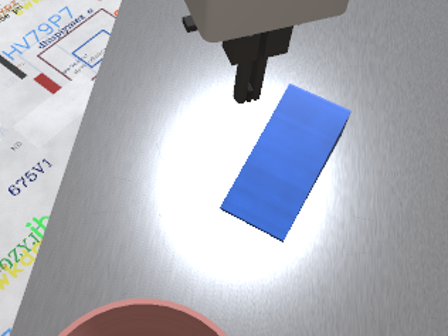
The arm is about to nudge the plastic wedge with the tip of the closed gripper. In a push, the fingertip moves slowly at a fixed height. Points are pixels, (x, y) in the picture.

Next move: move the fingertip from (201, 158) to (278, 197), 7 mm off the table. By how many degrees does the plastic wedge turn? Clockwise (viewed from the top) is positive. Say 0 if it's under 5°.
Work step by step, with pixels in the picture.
In the picture, it goes mostly right.
The center of mass is at (293, 148).
The push's line passes below the center of mass.
Pushing right, below the center of mass, turns it counterclockwise.
Answer: -35
